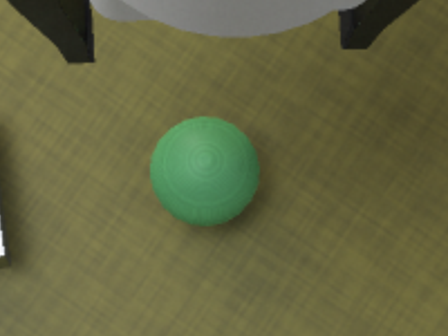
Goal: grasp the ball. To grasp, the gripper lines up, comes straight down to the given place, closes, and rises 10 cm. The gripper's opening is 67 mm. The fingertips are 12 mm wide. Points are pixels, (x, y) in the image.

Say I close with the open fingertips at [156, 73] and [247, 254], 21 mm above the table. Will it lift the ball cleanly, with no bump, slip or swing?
Yes
